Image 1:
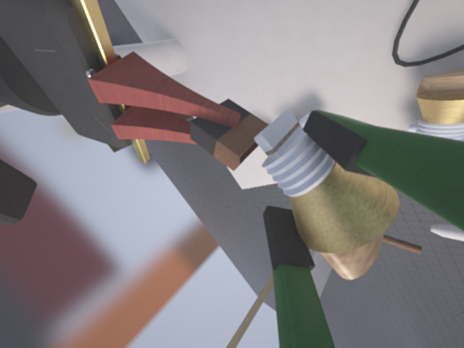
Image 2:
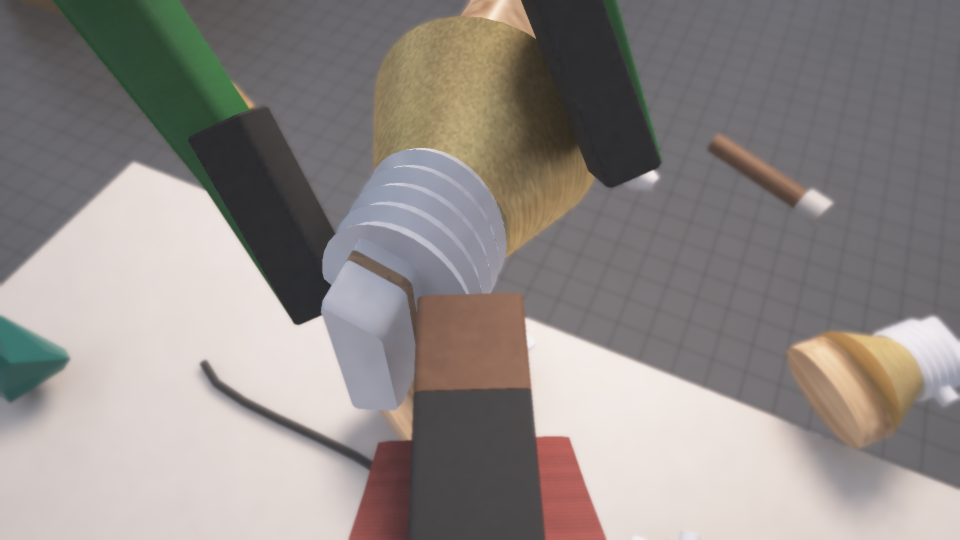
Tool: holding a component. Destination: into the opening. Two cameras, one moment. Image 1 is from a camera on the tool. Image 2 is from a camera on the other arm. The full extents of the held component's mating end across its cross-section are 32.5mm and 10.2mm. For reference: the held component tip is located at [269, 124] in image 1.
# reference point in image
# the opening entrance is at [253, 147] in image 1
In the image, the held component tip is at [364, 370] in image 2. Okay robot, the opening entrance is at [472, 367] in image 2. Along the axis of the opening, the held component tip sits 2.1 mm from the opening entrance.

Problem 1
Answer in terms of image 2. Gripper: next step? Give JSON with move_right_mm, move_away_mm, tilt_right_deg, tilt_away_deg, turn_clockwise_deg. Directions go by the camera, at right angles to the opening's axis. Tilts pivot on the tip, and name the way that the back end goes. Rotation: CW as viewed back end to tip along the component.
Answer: {"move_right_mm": 17.9, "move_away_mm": -4.9, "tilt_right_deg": -20, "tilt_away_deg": 4, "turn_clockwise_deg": -1}
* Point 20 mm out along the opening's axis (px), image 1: [279, 166]
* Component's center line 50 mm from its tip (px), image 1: [323, 192]
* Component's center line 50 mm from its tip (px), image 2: [462, 178]
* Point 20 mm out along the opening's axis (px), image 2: [469, 275]
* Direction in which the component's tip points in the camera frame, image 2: [-0.32, 0.73, -0.61]
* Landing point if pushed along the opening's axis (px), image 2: [363, 380]
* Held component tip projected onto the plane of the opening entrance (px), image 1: [266, 122]
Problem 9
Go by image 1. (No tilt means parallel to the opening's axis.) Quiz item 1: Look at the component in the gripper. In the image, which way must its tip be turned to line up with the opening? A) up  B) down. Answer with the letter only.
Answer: B
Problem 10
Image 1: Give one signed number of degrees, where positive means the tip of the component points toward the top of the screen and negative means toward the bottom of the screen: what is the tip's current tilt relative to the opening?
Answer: 16
